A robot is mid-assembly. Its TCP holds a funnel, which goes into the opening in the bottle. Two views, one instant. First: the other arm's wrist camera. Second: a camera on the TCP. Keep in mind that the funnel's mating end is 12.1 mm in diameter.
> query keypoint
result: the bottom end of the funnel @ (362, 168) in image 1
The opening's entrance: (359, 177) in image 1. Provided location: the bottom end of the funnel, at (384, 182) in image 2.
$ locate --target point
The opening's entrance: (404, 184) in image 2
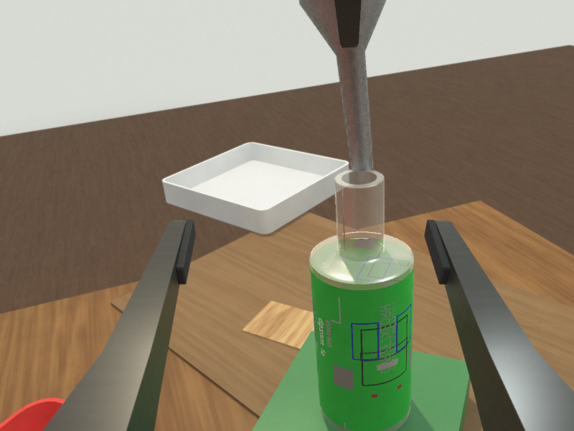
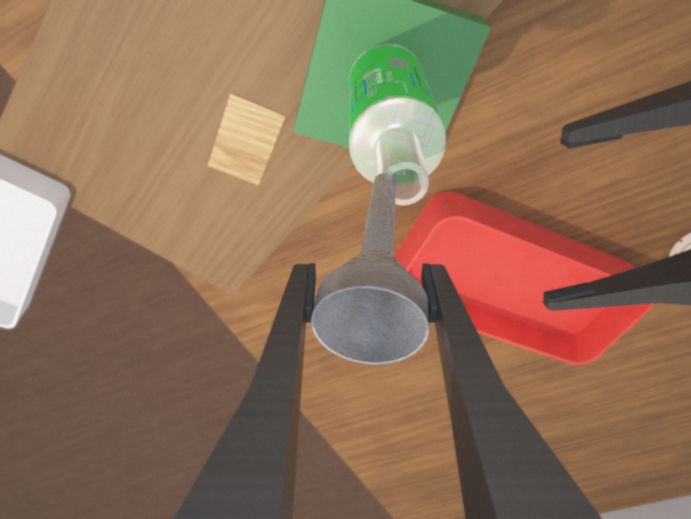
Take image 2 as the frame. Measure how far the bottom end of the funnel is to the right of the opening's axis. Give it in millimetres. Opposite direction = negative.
-8.3

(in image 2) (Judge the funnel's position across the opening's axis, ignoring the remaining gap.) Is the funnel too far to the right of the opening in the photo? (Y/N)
N

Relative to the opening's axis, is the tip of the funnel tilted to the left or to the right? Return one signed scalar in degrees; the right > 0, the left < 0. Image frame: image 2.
+7

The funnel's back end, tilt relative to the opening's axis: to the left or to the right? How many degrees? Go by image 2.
Left, 7 degrees

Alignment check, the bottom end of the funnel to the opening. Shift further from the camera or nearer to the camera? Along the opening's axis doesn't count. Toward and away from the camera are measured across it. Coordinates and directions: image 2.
Further

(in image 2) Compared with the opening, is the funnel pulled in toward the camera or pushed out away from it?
Pulled in

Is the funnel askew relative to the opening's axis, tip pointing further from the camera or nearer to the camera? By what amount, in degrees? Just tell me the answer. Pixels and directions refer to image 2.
Nearer, 3 degrees

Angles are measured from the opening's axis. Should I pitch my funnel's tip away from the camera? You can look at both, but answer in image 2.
Yes.
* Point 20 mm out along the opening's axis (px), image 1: (358, 132)
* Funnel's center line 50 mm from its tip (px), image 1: (350, 52)
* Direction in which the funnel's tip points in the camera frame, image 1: [0.14, 0.94, 0.32]
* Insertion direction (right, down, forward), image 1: [0.08, 0.90, 0.43]
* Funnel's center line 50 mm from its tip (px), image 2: (376, 260)
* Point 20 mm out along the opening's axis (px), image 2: (409, 209)
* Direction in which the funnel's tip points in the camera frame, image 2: [0.12, -0.67, 0.74]
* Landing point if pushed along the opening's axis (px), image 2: (384, 181)
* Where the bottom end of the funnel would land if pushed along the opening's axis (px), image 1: (362, 170)
